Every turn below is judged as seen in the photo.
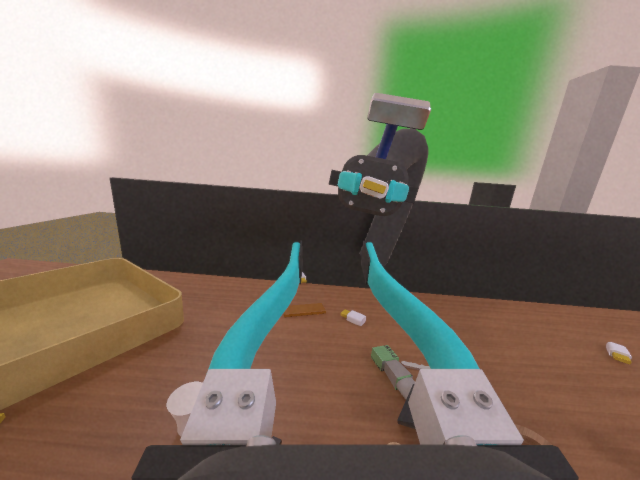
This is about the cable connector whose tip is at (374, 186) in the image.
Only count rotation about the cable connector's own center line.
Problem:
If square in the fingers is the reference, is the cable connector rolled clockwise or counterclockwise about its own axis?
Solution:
clockwise
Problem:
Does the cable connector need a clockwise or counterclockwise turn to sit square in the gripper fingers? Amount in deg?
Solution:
7° counterclockwise
